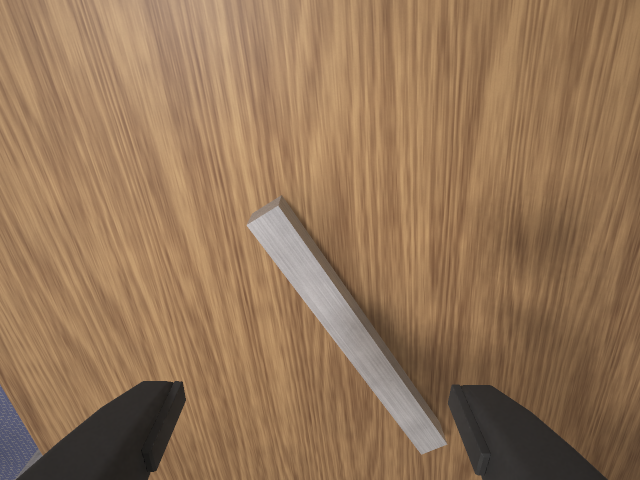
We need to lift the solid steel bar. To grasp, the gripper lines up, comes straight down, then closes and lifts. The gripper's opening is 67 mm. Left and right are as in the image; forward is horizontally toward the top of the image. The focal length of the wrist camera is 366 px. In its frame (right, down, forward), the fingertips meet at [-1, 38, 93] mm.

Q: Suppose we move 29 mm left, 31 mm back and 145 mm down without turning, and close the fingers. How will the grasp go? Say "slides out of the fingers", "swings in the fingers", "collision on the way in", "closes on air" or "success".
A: swings in the fingers

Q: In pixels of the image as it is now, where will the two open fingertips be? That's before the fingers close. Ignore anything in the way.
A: [223, 252] and [326, 253]

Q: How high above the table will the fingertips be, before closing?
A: 7 mm
